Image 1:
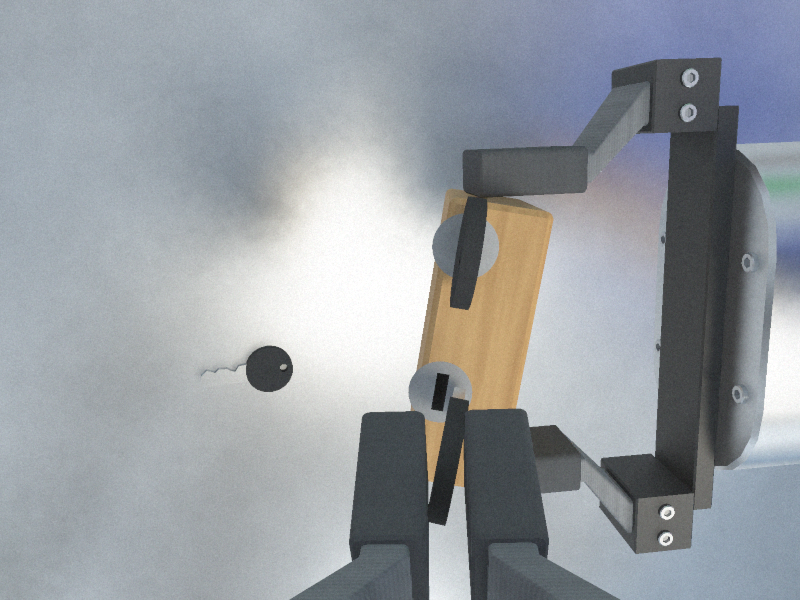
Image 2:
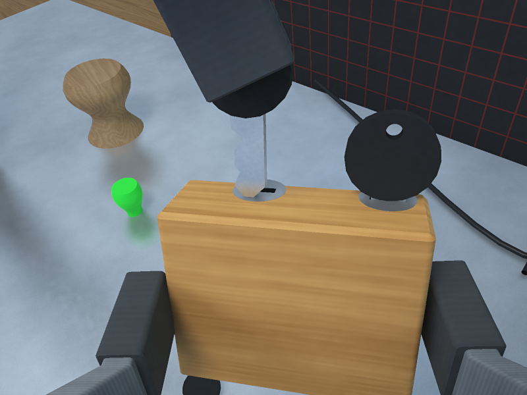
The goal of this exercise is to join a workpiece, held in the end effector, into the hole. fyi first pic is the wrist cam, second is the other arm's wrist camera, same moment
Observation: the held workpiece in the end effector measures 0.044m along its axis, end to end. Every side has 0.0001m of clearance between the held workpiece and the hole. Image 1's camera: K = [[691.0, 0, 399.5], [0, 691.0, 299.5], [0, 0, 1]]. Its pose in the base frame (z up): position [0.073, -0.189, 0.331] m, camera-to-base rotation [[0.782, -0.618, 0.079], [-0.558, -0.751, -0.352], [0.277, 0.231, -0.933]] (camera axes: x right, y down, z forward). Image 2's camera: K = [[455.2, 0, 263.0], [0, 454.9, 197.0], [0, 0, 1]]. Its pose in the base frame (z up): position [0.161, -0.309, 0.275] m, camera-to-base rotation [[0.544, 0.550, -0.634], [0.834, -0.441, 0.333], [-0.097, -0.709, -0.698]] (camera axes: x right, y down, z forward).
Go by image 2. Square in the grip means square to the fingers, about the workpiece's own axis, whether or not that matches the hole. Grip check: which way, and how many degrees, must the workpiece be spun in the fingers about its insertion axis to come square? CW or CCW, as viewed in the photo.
CCW 12.3°

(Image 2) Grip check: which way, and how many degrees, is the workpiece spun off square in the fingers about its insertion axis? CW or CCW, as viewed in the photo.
CW 12.3°

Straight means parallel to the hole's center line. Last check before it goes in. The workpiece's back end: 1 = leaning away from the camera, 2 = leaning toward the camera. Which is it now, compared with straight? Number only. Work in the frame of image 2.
1

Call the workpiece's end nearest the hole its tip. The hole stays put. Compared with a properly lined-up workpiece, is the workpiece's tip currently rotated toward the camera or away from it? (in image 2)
The tip is rotated 4.9° toward the camera.

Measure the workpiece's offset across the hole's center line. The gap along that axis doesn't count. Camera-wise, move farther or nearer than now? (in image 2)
Farther
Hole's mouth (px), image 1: [440, 392]
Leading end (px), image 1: [457, 401]
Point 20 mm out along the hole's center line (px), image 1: [440, 424]
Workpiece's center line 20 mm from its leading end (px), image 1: [451, 434]
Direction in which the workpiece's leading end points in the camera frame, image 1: [0.14, -0.19, 0.97]
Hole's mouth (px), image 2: [259, 189]
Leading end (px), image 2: [250, 195]
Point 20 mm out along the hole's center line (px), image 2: [256, 119]
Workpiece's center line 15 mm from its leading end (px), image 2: [248, 140]
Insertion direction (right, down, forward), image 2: [0.03, 0.90, 0.43]
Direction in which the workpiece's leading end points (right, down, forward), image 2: [0.02, 0.93, 0.35]
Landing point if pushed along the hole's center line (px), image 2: [250, 196]
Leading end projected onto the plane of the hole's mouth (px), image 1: [457, 401]
